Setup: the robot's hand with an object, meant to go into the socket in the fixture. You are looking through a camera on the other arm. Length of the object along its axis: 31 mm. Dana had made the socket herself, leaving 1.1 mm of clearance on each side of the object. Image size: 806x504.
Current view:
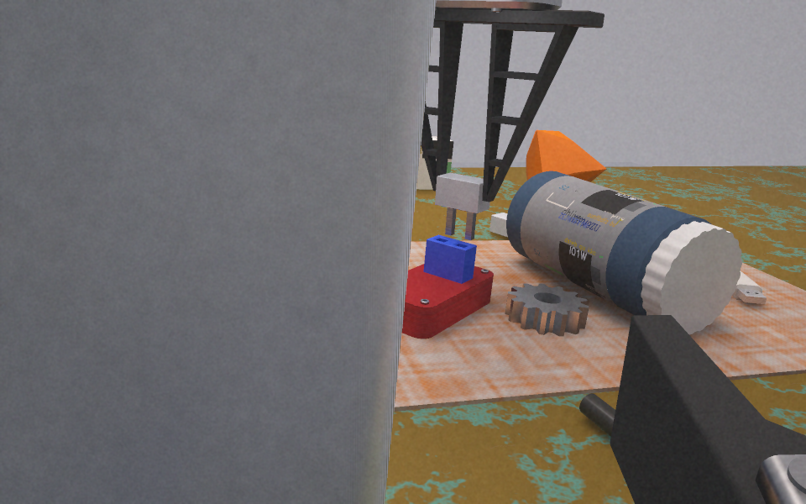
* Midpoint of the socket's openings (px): [451, 241]
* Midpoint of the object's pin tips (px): [459, 236]
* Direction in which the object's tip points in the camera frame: [-0.05, 0.95, 0.31]
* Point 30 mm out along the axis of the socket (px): [457, 185]
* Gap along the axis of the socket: 2.6 mm
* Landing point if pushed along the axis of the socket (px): [459, 241]
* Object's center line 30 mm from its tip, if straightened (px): [465, 180]

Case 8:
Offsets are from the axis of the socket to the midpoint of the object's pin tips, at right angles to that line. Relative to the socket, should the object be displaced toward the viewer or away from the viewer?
Toward the viewer

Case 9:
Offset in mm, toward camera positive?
-2.7 mm

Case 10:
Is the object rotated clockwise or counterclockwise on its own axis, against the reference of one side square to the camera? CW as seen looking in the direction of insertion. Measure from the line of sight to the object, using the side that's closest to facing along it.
Clockwise

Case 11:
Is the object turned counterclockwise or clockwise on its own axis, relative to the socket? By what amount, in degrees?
0°

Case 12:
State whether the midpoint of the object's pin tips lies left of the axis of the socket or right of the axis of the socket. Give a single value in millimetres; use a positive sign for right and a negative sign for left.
+3.8

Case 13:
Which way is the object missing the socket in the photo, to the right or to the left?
It's missing it to the right.
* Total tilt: 2°
